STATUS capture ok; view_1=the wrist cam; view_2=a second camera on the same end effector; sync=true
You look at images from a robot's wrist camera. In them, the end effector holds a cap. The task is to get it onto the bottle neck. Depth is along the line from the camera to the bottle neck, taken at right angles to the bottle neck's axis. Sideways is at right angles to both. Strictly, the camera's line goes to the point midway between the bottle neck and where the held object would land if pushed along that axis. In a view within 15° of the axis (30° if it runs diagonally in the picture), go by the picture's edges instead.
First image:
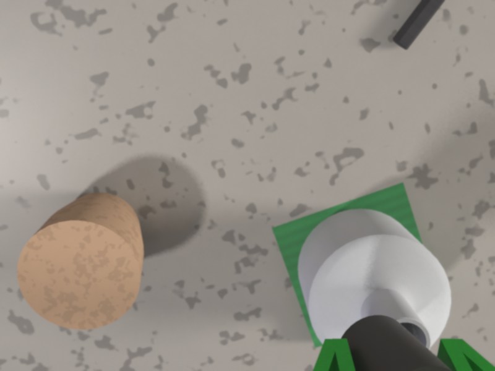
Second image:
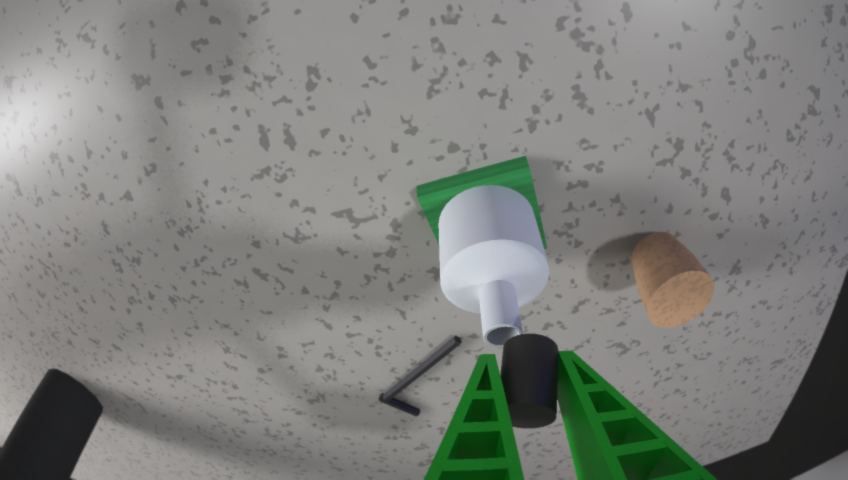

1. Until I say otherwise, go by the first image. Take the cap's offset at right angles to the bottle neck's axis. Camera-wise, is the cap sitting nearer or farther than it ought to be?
nearer
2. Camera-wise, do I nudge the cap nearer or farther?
farther
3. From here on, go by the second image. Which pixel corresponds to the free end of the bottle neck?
(503, 336)
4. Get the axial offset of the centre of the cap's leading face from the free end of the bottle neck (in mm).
5.0 mm
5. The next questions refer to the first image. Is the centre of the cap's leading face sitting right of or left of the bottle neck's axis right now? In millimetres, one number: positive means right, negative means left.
-7.3
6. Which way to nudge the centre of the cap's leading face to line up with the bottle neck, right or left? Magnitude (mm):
right, 7.3 mm
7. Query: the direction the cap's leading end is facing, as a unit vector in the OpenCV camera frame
[-0.20, -0.18, 0.96]
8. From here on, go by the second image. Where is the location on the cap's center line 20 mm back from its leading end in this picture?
(526, 404)
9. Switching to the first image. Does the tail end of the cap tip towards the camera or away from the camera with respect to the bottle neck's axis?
away
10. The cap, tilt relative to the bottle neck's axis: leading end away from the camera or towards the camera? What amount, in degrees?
towards, 5°
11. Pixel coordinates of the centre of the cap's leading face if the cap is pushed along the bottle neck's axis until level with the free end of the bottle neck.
(368, 341)
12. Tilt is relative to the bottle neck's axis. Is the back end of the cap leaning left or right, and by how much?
Right, 10°
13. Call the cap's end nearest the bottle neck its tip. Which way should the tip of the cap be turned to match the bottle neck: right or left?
Right
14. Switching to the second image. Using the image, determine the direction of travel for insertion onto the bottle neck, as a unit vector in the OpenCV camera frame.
[0.01, -0.68, 0.73]
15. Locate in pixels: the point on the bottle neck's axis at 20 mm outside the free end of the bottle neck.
(509, 390)
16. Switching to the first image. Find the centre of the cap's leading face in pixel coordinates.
(372, 351)
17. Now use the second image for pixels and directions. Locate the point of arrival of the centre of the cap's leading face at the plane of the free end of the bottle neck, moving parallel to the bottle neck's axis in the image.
(528, 336)
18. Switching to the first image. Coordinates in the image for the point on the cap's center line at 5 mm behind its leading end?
(381, 361)
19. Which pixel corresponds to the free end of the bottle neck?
(404, 343)
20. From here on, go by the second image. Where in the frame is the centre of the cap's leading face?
(530, 349)
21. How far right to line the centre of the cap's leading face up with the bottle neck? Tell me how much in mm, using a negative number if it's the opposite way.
-8.2
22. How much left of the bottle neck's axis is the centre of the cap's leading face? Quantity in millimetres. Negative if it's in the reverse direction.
-8.2
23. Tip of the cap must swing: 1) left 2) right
1
